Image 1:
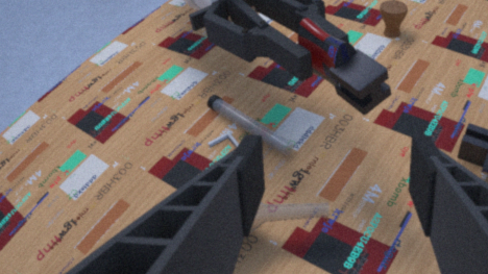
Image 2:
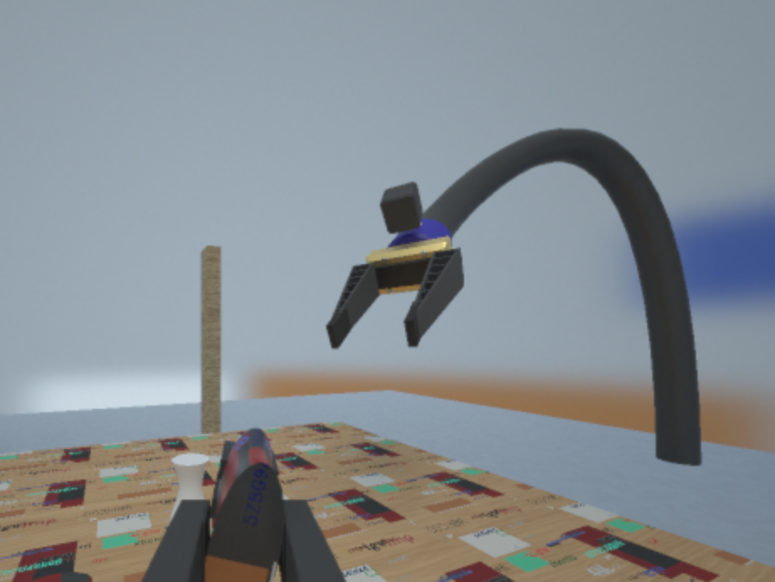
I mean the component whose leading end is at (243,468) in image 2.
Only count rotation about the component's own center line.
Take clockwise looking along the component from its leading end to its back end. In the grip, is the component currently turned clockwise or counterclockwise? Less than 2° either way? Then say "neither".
counterclockwise
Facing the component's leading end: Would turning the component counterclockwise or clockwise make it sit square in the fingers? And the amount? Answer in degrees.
clockwise, 13°
